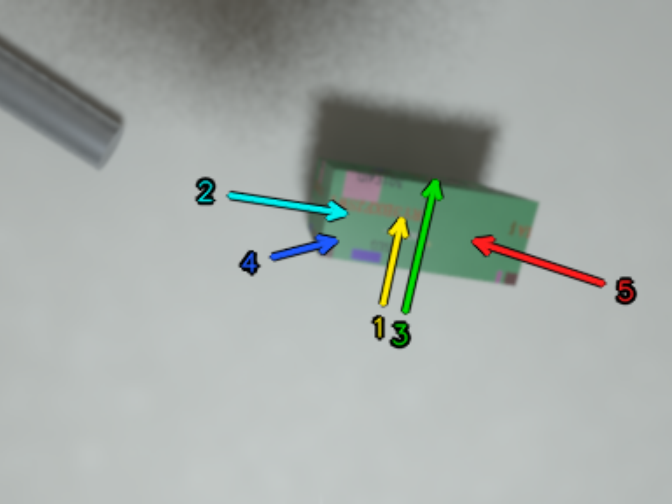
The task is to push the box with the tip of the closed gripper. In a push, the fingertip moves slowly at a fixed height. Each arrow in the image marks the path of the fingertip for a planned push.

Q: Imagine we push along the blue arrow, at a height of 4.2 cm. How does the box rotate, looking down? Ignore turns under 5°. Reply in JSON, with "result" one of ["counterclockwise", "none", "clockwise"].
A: {"result": "none"}
